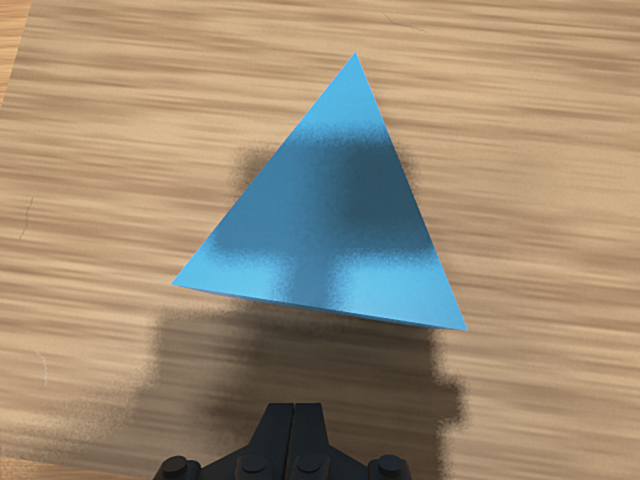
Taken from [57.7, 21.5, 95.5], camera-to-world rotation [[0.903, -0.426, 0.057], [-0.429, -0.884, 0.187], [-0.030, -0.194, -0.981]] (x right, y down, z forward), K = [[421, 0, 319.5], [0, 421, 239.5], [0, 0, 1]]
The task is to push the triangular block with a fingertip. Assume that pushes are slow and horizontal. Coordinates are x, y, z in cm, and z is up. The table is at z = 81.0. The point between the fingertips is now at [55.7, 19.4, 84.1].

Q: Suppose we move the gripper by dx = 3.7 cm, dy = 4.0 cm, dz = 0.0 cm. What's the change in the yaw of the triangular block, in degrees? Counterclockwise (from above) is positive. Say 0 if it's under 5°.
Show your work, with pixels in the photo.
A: The push goes from [295, 433] to [355, 234].
In the photo, it goes mostly up.
The center of mass is at [330, 231]. Projected to the push's height, it's at [330, 223].
The push's line passes right of the center of mass.
Pushing up, right of the center of mass, turns it counterclockwise.
Answer: 14

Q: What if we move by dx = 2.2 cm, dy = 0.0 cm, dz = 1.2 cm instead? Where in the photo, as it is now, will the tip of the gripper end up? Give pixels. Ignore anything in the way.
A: [376, 404]
